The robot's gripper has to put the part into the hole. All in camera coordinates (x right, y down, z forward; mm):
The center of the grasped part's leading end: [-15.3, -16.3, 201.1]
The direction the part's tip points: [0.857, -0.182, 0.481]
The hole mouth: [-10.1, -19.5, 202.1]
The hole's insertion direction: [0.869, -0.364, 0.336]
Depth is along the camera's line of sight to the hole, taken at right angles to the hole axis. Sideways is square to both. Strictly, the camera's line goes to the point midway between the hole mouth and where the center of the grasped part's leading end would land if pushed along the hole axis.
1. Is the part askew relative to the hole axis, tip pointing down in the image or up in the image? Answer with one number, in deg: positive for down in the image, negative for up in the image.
+10
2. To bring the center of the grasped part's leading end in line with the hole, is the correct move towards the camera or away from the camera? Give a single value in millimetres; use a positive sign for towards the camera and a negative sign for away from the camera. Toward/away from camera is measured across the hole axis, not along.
+1.0
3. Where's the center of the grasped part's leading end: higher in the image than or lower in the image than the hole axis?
Lower
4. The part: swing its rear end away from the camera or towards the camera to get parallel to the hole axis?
Away
